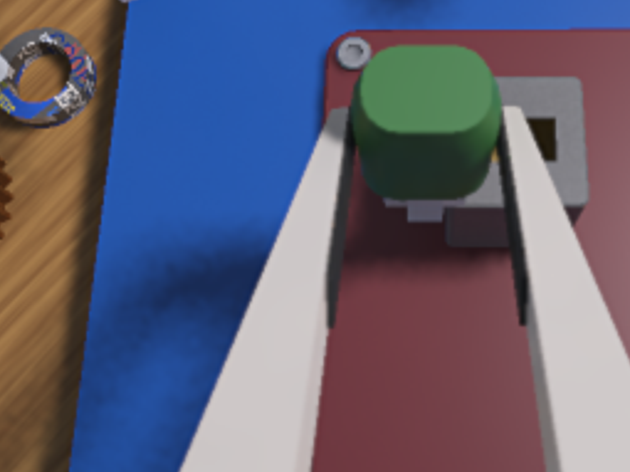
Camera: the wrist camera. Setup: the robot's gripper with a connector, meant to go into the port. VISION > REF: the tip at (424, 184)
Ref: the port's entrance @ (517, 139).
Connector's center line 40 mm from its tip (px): (426, 97)
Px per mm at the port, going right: 6.6
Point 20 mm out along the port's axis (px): (528, 97)
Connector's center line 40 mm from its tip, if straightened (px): (423, 98)

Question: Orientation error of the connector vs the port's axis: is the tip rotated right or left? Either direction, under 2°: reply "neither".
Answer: neither

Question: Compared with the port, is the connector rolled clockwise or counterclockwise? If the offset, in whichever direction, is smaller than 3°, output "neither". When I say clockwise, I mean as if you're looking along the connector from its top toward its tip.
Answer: neither

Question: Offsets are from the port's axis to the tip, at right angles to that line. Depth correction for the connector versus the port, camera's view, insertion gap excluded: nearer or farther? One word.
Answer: farther
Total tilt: 0°
